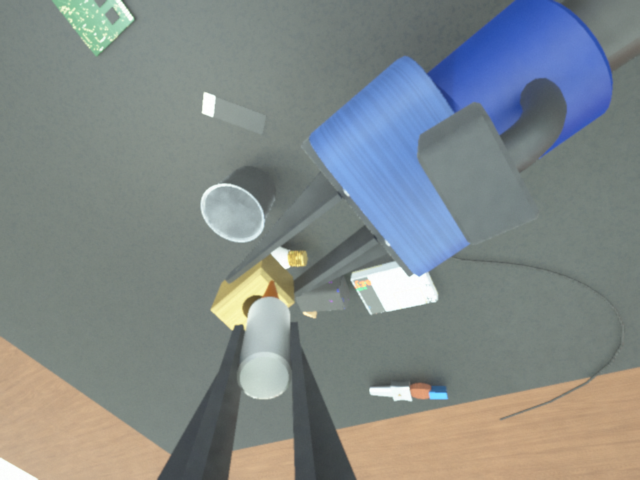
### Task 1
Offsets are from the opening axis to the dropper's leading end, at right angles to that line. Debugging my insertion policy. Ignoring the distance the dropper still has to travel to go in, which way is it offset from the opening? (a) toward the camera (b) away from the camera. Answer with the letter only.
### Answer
a
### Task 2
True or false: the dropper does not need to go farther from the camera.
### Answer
False
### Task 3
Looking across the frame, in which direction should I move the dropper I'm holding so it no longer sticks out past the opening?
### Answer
To the left.
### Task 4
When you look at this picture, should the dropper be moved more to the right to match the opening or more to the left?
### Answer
left
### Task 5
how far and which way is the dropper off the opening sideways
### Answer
6.0 mm right
